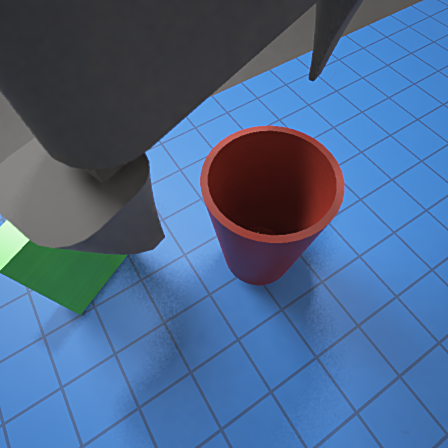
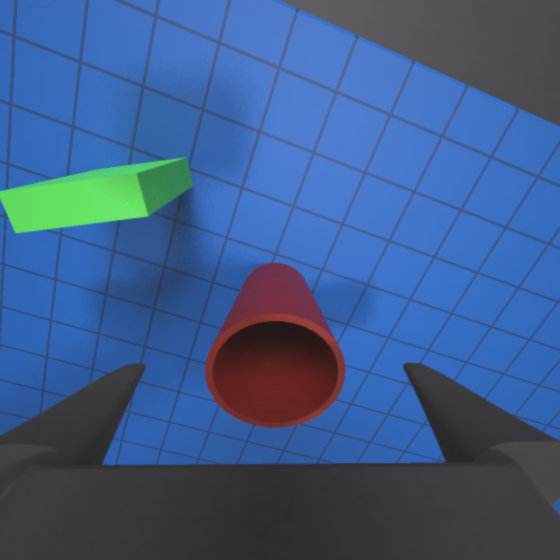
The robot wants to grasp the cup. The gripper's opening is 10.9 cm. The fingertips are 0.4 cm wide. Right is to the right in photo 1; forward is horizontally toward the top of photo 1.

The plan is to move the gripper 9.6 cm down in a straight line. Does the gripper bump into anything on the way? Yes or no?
Yes
